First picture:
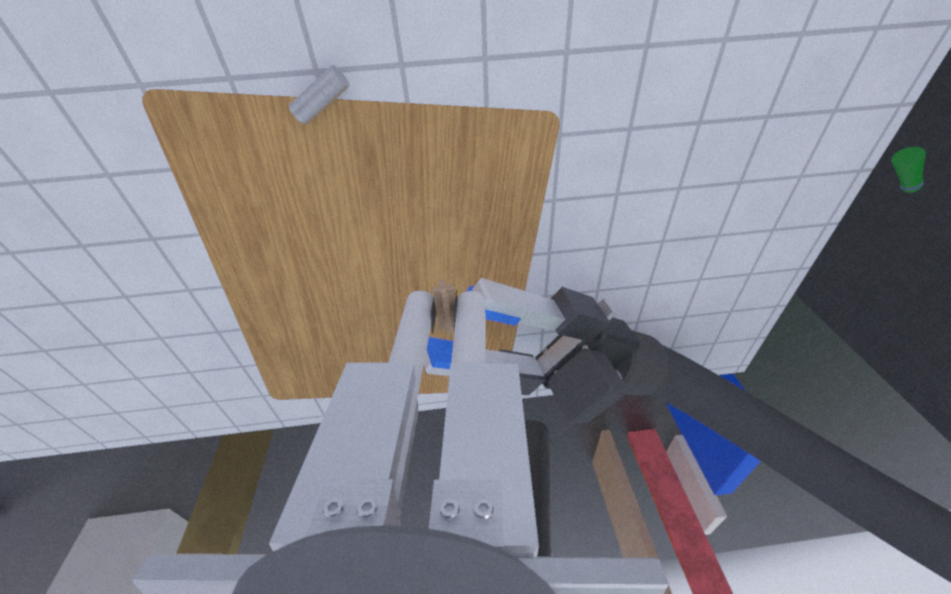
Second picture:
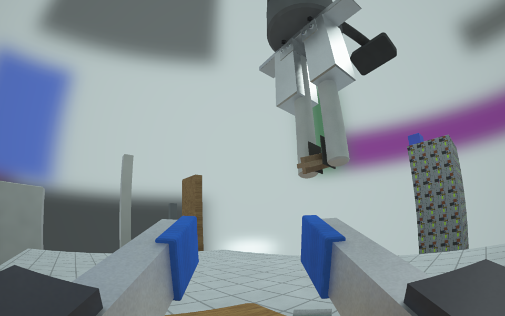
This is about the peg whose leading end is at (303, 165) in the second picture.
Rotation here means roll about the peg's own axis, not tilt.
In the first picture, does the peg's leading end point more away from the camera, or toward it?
Away
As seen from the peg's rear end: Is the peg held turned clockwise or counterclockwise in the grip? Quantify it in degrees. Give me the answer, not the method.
13.5° counterclockwise
